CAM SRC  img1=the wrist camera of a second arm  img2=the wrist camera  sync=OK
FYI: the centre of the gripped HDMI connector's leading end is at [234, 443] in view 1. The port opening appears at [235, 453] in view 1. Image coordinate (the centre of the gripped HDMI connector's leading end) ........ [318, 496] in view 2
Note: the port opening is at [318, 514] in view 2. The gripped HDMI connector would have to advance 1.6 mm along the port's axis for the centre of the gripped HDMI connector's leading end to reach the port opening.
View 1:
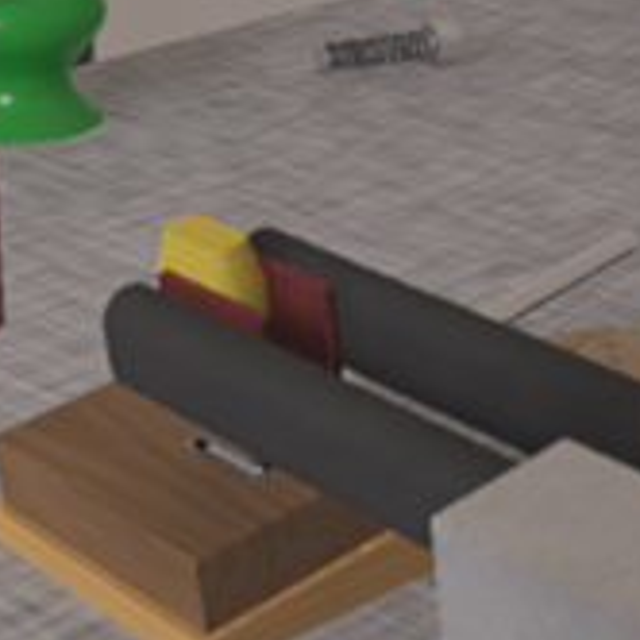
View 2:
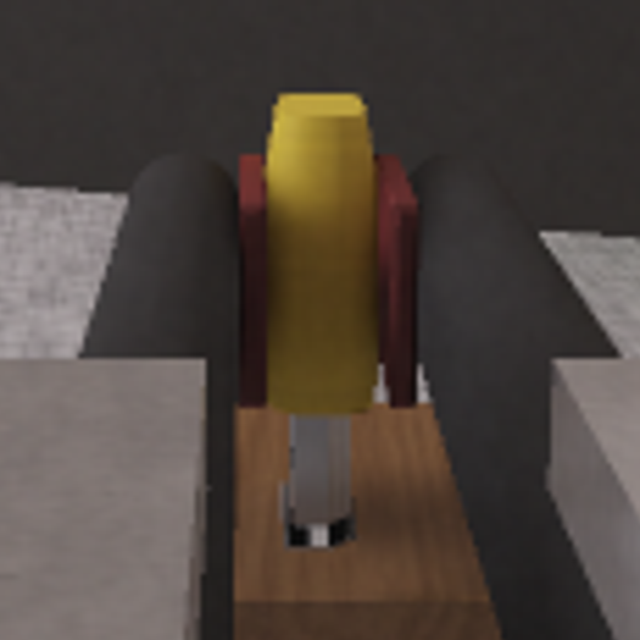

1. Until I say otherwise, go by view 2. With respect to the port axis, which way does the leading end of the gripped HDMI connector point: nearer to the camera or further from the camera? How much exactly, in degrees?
0 degrees
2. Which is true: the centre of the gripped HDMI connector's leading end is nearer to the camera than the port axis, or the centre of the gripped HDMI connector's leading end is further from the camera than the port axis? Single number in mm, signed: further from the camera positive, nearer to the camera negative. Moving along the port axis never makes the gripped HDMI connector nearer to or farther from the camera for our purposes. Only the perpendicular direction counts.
-0.2
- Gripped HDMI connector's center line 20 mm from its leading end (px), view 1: [215, 312]
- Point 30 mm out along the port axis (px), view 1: [207, 254]
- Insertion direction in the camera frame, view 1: [0.05, 0.90, 0.43]
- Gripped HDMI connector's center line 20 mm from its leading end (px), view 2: [319, 251]
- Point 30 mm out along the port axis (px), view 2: [321, 144]
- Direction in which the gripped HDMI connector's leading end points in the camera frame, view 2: [0.00, 0.98, 0.22]
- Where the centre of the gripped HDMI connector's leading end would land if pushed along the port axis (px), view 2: [318, 515]
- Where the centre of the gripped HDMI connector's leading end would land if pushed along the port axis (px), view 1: [235, 454]
